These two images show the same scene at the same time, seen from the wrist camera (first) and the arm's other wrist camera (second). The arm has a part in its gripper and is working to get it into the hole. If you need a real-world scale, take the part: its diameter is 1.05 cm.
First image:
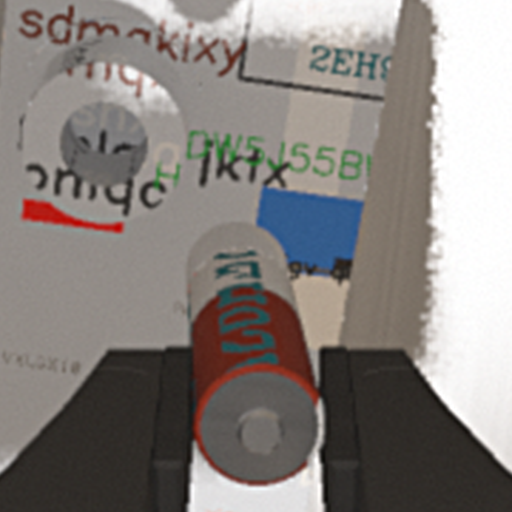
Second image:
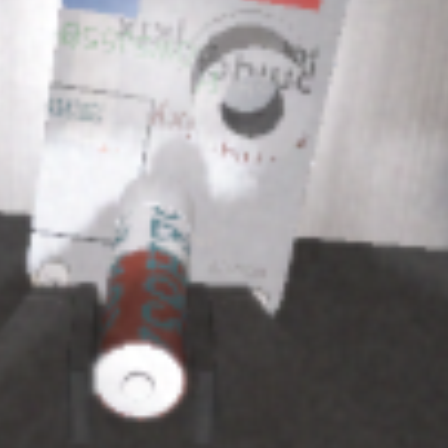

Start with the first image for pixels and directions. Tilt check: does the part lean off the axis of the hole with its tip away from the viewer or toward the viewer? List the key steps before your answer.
If it were straight, the part would be seen about 21° from end-on
It's seen about 17° from end-on
Its tail end leans 21 - 17 = 4° toward the viewer, so its tip points away from the viewer
So: away
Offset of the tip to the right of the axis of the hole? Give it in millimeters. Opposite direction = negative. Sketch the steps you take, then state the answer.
Tip at (236, 269), hole at (103, 144)
Gap along the axis ≈ 44.7 mm
Pushed straight in, it lands at (234, 146)
Its miss has a component of 130.4 px to the right
Scale that way ≈ 7.89 px/mm
Offset = 130.4 / 7.89 = 16.5 mm
So: 16.5
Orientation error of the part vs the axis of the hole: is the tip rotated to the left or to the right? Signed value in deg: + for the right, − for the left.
-2
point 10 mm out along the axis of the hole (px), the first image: (98, 168)
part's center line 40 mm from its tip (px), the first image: (257, 409)
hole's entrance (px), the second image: (252, 107)
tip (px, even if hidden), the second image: (156, 204)
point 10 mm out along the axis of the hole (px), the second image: (256, 126)
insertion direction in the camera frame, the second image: [0.01, -0.45, 0.89]
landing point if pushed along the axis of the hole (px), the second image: (157, 105)
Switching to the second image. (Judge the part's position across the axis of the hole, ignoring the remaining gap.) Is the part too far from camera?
No
